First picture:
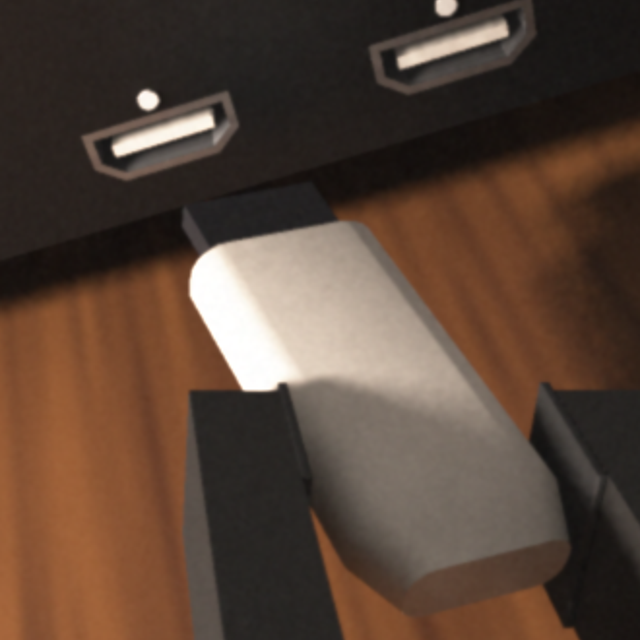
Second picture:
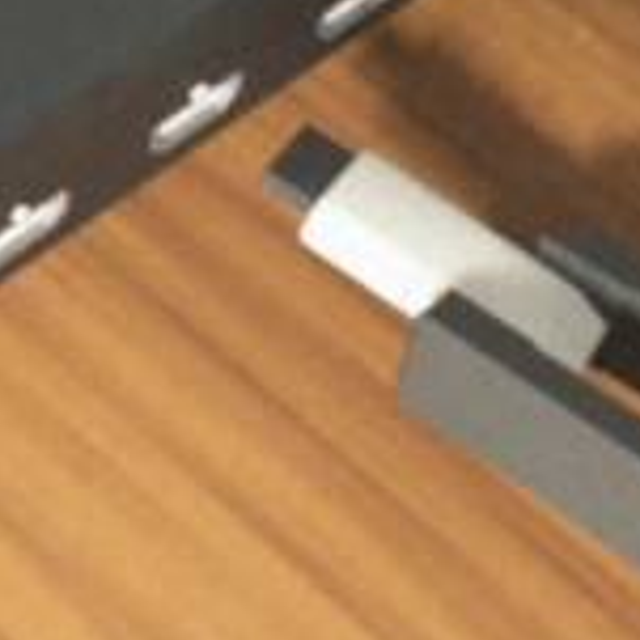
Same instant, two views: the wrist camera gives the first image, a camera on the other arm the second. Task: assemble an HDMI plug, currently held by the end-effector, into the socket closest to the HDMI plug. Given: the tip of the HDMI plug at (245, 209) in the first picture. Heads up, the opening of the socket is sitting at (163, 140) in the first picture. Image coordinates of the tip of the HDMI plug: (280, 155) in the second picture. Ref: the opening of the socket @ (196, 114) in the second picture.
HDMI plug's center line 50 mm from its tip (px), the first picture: (483, 574)
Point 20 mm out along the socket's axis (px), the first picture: (172, 248)
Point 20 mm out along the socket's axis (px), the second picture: (296, 208)
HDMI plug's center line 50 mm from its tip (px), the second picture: (580, 360)
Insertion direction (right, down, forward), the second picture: [-0.63, -0.68, 0.38]
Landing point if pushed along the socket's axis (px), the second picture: (230, 109)
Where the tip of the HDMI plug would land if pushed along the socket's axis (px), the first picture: (237, 157)

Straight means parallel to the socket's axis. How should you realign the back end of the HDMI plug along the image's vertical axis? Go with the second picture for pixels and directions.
Tilt it down

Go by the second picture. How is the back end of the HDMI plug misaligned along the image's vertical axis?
Tilted up

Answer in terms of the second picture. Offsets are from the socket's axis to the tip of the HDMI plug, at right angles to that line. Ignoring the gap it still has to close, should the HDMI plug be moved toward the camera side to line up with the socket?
Yes

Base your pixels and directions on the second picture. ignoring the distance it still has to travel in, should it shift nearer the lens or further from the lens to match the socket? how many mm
nearer the lens, 7.5 mm

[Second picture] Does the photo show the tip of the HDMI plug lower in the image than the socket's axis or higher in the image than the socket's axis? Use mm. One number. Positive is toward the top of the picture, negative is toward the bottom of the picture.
3.8

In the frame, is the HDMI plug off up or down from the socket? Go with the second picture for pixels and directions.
up

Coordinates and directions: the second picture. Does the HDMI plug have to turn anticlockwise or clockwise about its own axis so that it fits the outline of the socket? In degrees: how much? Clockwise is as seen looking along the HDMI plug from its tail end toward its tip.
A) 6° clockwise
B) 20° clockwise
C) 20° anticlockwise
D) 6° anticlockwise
C

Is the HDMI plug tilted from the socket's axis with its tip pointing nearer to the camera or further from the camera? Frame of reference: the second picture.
Nearer

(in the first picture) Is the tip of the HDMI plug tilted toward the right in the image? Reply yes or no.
no

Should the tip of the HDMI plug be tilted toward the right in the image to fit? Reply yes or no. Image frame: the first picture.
yes

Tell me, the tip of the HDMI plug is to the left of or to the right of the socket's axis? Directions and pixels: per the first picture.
Right

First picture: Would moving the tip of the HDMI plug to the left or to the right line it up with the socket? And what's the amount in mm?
Left, 7.7 mm
